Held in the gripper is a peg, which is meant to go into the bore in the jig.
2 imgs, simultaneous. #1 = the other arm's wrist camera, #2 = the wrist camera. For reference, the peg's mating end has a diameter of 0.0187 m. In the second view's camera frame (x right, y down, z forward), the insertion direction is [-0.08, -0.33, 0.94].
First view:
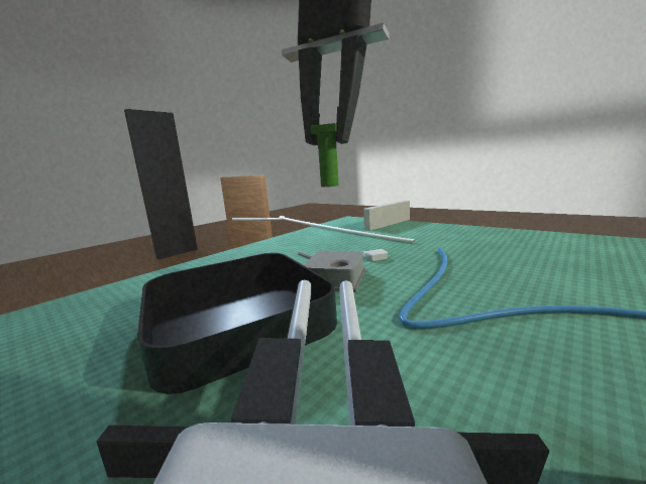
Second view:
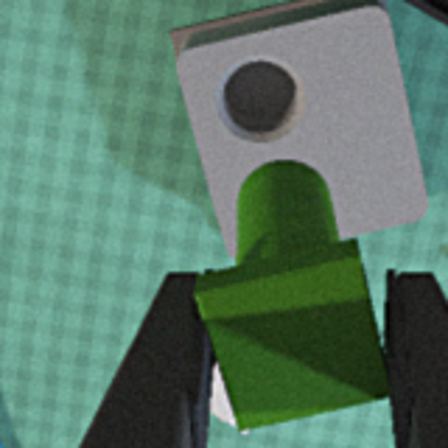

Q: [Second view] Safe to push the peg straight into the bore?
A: Not yet. Move the peg 3.9 mm left and 2.2 mm away from the camera. Then slide it straight in.
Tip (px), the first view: (329, 186)
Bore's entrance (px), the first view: (338, 263)
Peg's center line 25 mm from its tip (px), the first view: (328, 161)
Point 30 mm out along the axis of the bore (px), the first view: (337, 237)
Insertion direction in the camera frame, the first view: [0.07, 0.97, 0.24]
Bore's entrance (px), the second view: (260, 99)
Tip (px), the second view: (284, 204)
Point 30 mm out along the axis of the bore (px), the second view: (261, 132)
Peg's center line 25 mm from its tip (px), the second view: (289, 255)
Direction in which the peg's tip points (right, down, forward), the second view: [-0.08, -0.33, 0.94]
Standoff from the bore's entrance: 85.1 mm
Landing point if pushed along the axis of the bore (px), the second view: (274, 90)
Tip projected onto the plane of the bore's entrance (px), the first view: (334, 263)
